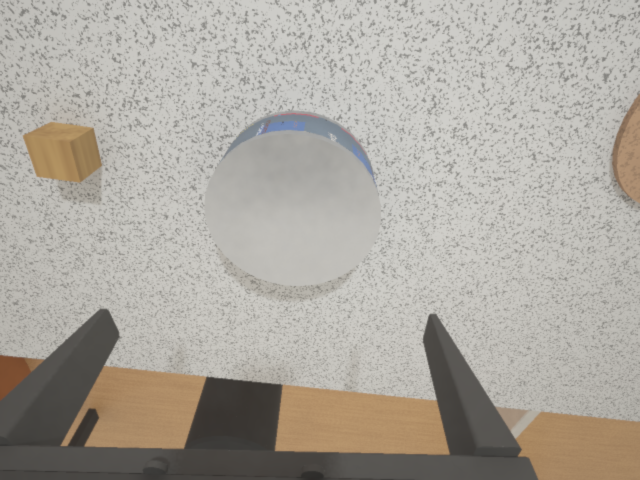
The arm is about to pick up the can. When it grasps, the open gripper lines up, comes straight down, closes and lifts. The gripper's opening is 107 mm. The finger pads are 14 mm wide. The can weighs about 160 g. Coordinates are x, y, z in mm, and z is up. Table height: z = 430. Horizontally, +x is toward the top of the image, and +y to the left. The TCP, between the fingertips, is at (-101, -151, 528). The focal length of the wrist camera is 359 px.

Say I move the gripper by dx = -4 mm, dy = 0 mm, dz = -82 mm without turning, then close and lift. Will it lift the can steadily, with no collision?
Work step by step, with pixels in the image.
Open fingertips: (190, 211) and (390, 213)
Their height above the table: 17 mm
Way in: clear.
The fingers overlap it by 18 mm from their tips.
Width at the pads: 84 mm
Once gripped, the pads press on it head-on.
Weight: about 160 g
Center of mass: (295, 203), 6 mm horizontally from the middle of where it's gripped
The pads can hold that.
Answer: Yes

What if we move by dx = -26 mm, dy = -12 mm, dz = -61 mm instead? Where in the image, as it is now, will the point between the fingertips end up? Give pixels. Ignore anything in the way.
(311, 269)

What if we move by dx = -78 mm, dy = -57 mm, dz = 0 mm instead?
(405, 441)

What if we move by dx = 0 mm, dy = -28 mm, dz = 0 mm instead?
(351, 325)

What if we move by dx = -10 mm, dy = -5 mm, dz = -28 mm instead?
(291, 289)

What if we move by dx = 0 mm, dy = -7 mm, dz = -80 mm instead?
(302, 207)

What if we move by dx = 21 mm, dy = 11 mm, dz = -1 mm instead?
(229, 276)

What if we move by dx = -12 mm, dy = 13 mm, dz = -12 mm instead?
(242, 322)

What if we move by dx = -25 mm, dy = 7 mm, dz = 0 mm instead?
(255, 368)
